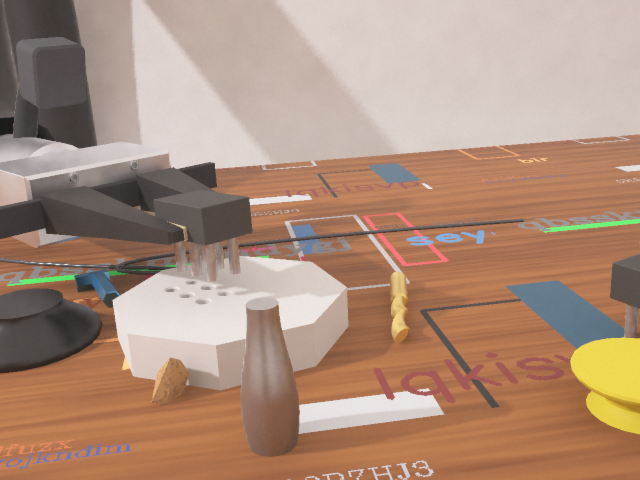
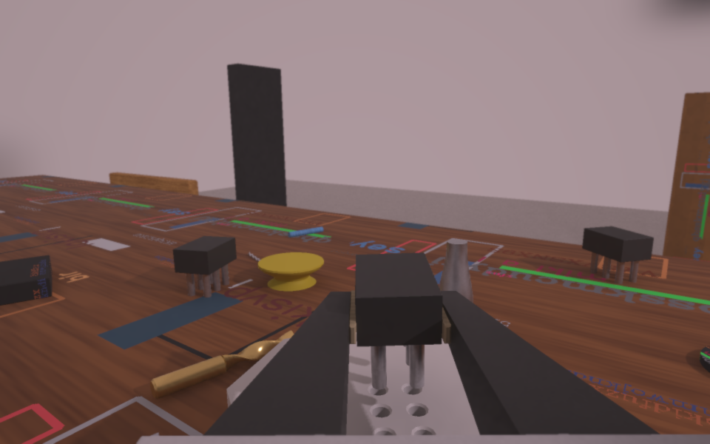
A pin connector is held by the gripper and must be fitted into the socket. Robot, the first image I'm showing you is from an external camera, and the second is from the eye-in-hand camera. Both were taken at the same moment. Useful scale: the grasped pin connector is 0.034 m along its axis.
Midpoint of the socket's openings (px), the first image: [198, 291]
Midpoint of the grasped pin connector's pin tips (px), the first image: [208, 271]
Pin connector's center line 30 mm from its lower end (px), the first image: [201, 206]
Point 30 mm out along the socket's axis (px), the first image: [191, 228]
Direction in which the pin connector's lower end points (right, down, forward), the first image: [0.07, 0.97, 0.24]
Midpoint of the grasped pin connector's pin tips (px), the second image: [395, 363]
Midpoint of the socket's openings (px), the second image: [399, 409]
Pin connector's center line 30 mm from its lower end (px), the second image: [393, 282]
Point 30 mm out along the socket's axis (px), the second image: [399, 325]
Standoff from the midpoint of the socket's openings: 11.5 mm
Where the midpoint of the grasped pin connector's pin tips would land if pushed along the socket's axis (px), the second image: [395, 393]
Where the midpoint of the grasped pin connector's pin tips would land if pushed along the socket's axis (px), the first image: [211, 295]
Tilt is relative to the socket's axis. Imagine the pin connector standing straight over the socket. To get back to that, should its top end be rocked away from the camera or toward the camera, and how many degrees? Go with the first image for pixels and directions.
Toward the camera, 3 degrees.
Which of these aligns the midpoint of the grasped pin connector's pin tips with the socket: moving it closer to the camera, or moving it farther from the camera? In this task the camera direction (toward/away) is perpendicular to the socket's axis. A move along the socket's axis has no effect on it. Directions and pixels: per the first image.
Farther
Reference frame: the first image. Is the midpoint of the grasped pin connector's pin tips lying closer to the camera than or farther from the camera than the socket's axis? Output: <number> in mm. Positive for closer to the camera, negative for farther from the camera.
7.5
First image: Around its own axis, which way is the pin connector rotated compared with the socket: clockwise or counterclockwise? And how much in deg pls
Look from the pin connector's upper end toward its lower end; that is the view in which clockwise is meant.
Clockwise, 2°
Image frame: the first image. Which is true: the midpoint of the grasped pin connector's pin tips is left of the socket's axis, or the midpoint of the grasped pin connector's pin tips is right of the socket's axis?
Right
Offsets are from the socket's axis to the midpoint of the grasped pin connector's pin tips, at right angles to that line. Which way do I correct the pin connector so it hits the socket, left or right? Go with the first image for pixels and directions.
left
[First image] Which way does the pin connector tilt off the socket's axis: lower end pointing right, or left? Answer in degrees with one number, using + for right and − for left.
0
